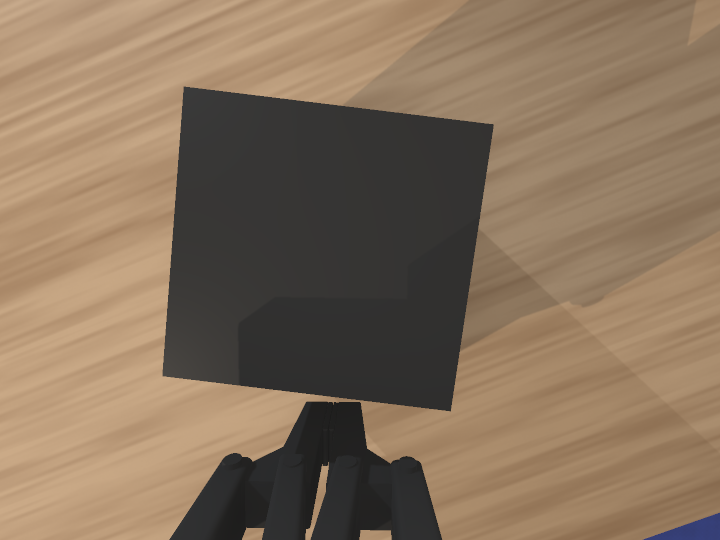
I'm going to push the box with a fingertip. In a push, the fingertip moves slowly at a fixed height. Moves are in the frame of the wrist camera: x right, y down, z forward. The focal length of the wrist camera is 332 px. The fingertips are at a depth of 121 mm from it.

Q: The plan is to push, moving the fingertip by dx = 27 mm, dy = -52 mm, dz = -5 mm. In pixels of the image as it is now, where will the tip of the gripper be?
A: (409, 274)

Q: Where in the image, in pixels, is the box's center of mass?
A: (335, 250)

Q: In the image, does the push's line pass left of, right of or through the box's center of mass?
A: Right of it

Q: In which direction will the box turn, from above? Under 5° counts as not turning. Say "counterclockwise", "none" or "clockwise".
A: counterclockwise
